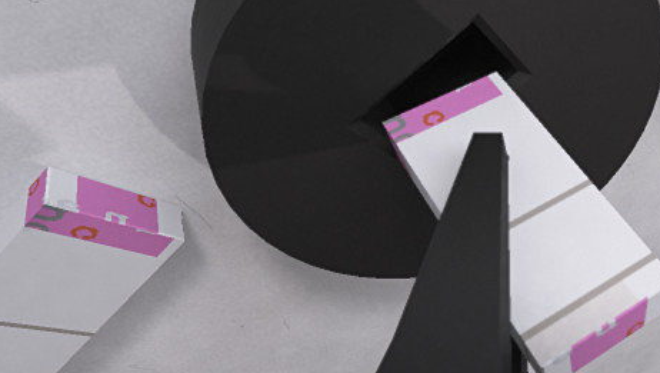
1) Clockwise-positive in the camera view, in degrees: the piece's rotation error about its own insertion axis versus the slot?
25°

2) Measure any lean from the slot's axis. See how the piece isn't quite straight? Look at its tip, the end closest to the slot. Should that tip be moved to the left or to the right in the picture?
Right

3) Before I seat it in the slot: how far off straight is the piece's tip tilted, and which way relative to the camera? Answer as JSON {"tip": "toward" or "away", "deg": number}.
{"tip": "toward", "deg": 4}

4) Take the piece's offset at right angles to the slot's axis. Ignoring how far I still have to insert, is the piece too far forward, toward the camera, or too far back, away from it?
It's too far back.

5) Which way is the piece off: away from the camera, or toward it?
away

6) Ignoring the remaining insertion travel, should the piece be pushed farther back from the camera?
No.

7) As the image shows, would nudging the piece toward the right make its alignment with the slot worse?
No

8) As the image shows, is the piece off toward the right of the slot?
No
